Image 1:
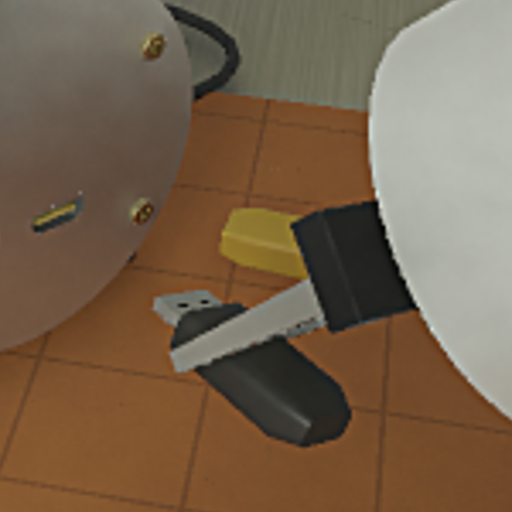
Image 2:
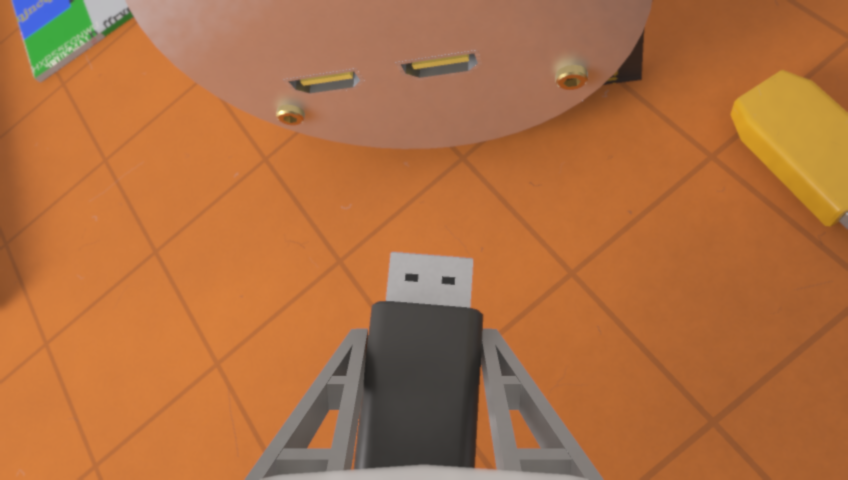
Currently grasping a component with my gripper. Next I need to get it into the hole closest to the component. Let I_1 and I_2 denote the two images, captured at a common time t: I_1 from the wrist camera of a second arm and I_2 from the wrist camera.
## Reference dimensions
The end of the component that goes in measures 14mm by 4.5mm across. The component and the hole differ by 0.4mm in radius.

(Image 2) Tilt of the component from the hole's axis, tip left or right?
Right
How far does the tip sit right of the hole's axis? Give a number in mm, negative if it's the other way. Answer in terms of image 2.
-0.4
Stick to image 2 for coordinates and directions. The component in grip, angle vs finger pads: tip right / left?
Right
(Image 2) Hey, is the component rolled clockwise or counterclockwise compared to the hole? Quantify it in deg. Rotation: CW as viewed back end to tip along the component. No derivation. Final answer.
Clockwise, 17°
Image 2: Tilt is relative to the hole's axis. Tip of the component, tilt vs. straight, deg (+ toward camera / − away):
2°
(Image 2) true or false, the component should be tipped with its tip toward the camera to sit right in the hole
false
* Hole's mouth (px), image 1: [58, 216]
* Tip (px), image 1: [177, 301]
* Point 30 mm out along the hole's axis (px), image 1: [146, 282]
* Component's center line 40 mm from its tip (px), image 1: [310, 415]
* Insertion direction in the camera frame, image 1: [-0.62, -0.53, 0.58]
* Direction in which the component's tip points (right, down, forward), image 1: [-0.58, -0.57, 0.59]
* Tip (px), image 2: [431, 258]
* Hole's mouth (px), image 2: [440, 66]
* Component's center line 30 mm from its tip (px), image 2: [416, 439]
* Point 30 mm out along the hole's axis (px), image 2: [435, 208]
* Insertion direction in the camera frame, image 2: [0.04, -0.94, 0.33]
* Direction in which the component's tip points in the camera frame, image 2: [0.08, -0.95, 0.30]
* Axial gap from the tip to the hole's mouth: 39.7 mm
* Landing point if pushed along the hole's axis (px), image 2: [438, 63]
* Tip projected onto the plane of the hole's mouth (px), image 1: [58, 212]
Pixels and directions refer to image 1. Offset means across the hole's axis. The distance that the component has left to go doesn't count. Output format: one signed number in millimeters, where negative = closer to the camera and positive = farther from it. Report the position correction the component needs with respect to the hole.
0.8
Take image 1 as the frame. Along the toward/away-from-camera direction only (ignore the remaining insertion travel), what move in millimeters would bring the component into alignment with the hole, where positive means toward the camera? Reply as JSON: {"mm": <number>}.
{"mm": -0.8}
